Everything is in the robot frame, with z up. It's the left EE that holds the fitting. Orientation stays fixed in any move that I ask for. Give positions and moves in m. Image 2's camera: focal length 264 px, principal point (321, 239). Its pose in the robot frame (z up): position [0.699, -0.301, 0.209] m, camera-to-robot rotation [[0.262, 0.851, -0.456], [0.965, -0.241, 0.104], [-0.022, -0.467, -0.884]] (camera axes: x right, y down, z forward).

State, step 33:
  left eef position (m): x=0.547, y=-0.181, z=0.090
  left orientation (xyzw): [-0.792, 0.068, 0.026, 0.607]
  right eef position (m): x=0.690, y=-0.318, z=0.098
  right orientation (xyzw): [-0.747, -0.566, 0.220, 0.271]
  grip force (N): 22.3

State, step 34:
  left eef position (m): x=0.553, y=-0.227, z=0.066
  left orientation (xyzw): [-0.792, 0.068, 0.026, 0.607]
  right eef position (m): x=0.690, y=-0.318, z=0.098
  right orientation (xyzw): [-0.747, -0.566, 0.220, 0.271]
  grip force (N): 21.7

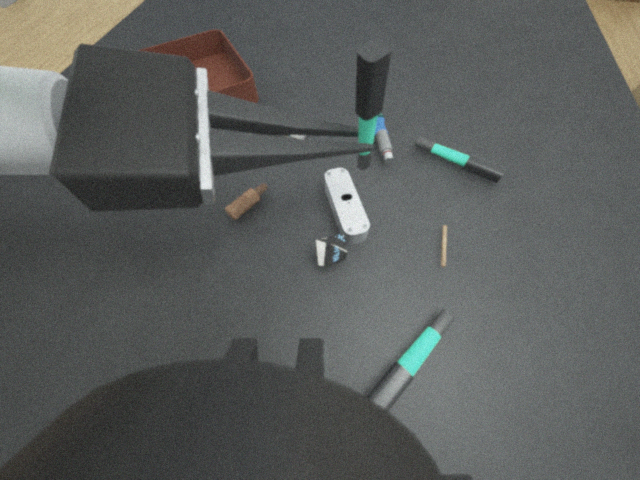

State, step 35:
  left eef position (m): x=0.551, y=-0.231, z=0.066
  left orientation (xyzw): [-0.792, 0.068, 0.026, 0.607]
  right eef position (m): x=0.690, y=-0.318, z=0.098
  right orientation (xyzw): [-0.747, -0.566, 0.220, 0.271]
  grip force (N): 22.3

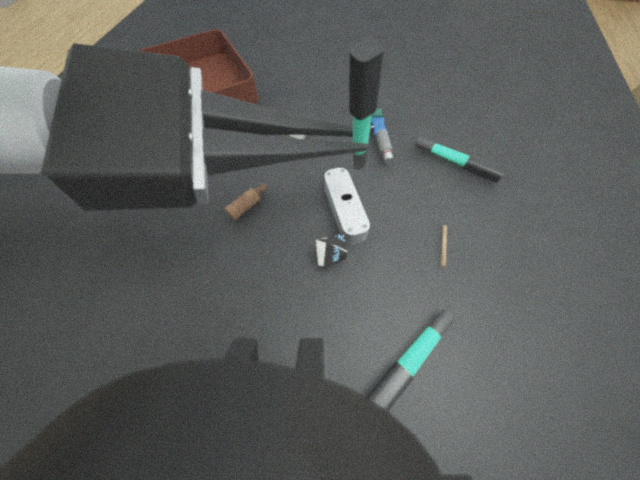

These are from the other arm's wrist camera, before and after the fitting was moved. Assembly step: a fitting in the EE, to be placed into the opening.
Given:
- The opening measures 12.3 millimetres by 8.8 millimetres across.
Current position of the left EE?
x=0.551, y=-0.231, z=0.066
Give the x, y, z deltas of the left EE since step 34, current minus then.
x=-0.002, y=-0.004, z=0.000
